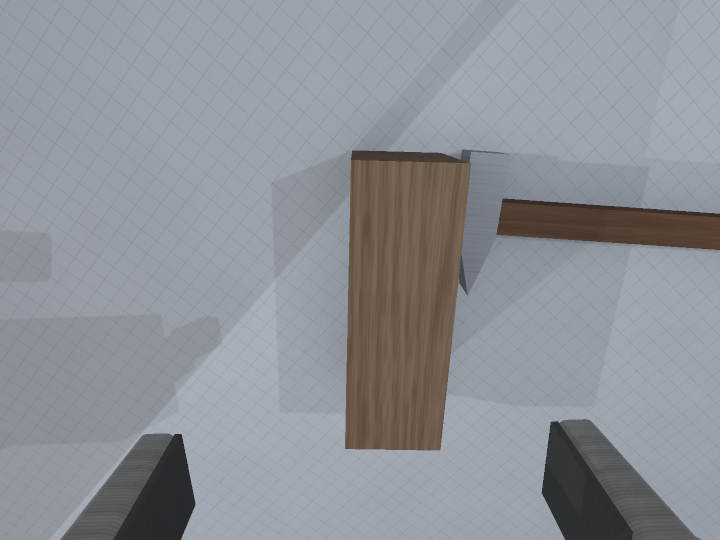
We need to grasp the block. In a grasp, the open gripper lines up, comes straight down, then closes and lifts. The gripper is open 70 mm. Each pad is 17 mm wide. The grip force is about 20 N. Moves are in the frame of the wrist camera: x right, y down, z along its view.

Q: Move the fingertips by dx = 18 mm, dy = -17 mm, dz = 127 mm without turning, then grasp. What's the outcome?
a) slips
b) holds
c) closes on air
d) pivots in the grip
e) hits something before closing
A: b

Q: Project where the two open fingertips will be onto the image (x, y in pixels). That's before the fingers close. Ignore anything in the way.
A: (328, 315) and (471, 310)
